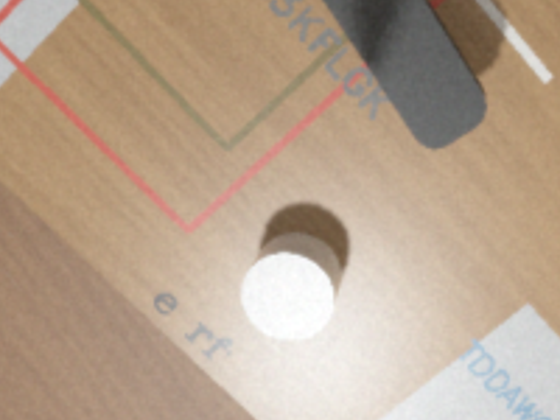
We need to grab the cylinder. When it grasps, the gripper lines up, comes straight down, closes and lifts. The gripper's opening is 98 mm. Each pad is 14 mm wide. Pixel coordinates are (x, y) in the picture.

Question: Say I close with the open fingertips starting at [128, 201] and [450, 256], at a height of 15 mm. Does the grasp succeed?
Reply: No.
